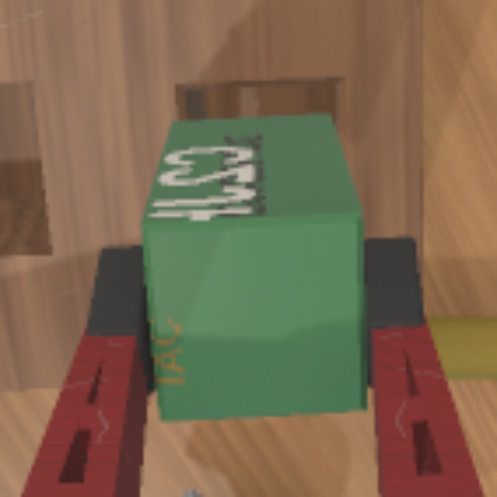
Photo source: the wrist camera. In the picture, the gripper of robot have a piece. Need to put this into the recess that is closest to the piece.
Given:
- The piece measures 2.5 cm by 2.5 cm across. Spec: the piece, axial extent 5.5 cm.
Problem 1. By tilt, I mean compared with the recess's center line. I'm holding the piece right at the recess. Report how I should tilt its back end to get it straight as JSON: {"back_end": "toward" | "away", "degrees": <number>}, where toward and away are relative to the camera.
{"back_end": "away", "degrees": 4}
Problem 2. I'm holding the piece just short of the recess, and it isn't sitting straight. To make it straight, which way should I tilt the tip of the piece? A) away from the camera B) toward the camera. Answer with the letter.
B
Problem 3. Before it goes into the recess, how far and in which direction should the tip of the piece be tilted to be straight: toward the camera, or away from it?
4° toward the camera
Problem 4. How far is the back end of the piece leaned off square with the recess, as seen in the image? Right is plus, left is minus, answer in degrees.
3°
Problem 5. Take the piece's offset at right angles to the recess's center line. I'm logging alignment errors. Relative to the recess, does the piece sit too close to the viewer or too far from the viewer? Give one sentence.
It sits too far from the viewer.
